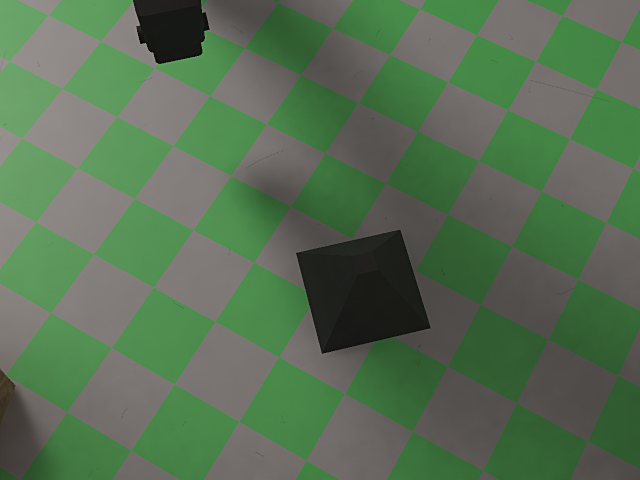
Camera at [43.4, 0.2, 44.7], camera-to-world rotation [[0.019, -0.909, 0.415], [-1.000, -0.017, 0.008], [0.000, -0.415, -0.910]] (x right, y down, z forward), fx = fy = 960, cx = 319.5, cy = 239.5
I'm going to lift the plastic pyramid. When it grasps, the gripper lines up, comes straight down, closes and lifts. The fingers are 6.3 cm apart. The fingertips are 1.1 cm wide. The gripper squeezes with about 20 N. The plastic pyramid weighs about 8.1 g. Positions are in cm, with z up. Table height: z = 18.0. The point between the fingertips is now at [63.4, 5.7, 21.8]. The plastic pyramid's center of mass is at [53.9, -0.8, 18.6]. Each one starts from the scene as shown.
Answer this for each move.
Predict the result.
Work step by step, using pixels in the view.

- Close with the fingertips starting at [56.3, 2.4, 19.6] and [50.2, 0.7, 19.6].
Open fingertips: [256, 194] and [308, 397]
Their height above the table: 1.6 cm
Way in: clear.
Between the pads: nothing. They close 1.3 cm to the side of it.
Answer: The fingers miss it, and close on air.

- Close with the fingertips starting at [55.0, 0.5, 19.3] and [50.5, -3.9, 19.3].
Open fingertips: [318, 238] and [476, 393]
Their height above the table: 1.3 cm
Way in: clear.
The fingers overlap it by 0.8 cm from their tips.
They meet a corner or a slope.
That's too steep for friction to hold.
Answer: It slips out of the fingers as they lift.
